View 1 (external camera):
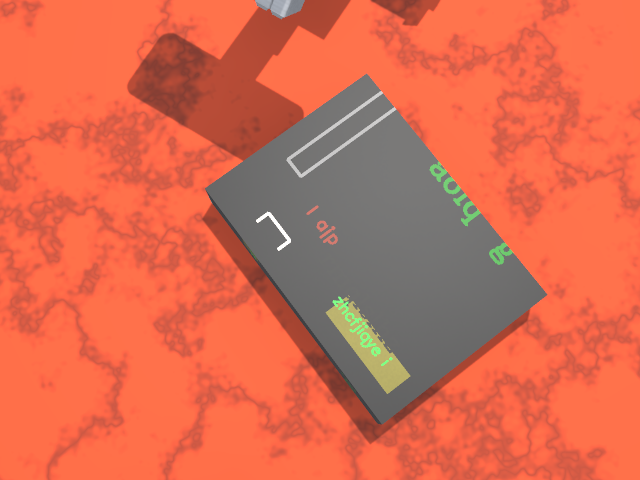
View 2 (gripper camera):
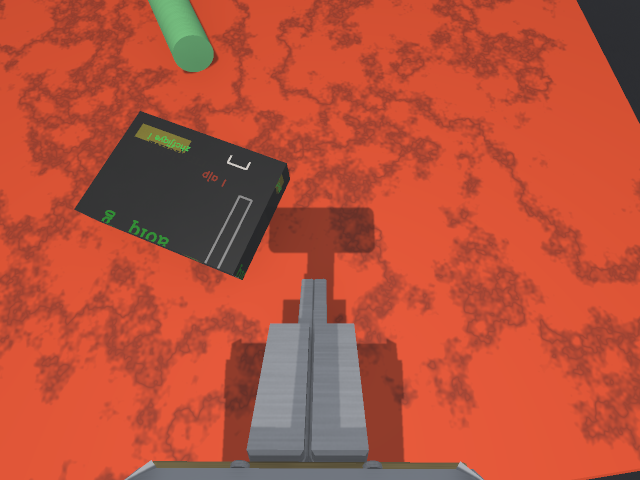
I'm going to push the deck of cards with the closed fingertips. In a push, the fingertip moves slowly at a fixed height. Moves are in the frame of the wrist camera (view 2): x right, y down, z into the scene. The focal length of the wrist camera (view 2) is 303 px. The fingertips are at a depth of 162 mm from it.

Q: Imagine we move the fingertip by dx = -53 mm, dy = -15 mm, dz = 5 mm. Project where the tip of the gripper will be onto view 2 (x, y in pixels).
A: [218, 260]

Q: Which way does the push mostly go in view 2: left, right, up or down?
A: left

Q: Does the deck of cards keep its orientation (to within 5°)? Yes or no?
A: No

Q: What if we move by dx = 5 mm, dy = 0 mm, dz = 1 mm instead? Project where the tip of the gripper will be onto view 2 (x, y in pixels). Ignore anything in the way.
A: [323, 289]

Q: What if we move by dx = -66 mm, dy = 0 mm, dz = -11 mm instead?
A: [181, 293]

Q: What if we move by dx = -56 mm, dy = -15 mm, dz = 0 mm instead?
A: [208, 260]

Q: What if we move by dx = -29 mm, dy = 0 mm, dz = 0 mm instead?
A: [260, 289]

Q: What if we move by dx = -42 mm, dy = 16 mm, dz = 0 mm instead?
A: [235, 319]

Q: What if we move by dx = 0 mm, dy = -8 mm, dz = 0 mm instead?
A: [314, 274]

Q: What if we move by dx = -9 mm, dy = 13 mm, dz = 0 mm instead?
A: [296, 314]
